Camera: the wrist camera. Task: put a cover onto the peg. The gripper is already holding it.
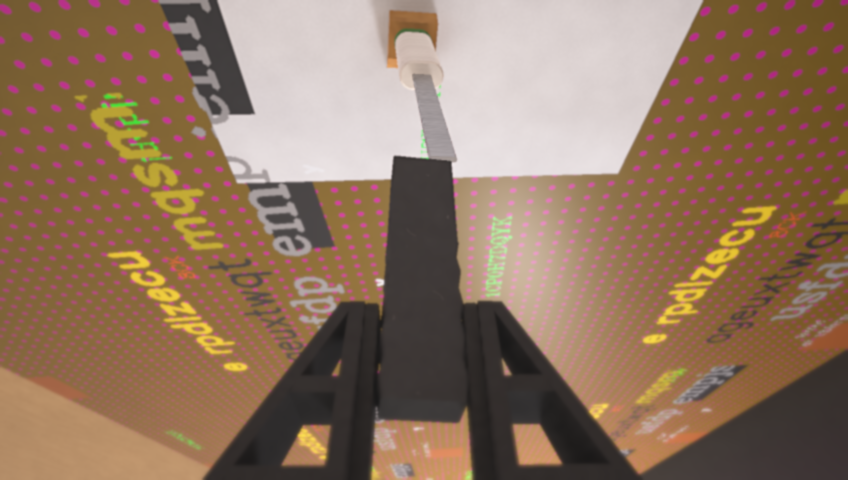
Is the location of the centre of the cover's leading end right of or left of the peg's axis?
Left

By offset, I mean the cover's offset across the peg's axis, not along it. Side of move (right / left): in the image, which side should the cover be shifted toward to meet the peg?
Right

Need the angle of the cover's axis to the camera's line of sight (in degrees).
38.1

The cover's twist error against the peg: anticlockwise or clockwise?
The twist error is clockwise.

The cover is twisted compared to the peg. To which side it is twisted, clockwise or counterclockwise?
Clockwise

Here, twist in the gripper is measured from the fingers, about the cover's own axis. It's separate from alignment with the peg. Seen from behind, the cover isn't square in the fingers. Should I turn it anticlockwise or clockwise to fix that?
anticlockwise

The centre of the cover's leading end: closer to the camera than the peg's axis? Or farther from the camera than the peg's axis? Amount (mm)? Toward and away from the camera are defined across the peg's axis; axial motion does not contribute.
2.4 mm closer

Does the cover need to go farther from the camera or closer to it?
Farther from the camera, by 2.4 mm.

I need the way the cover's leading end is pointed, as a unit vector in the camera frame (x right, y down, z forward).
[0.00, -0.72, 0.70]

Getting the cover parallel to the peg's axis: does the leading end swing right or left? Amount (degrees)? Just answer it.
6.2° left

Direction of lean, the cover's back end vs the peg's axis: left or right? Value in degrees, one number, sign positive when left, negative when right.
6.2

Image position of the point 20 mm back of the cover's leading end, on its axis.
(421, 246)

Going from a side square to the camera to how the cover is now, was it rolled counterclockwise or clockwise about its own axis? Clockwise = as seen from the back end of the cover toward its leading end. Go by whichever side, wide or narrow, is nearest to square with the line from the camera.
Clockwise

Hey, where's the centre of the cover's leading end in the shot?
(420, 170)

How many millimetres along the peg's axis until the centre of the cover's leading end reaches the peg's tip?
7.3 mm

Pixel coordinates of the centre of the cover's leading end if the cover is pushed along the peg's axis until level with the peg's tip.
(418, 154)

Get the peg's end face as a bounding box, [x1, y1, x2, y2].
[428, 155, 457, 162]

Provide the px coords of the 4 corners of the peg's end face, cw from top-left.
(429, 155), (457, 156), (456, 162), (428, 161)

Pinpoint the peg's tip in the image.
(442, 159)

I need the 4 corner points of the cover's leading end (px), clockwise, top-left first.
(393, 154), (452, 159), (446, 186), (390, 180)

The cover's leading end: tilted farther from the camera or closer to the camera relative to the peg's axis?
Closer

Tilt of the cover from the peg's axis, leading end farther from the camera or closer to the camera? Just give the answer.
Closer

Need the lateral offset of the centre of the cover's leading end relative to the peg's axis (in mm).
5.3
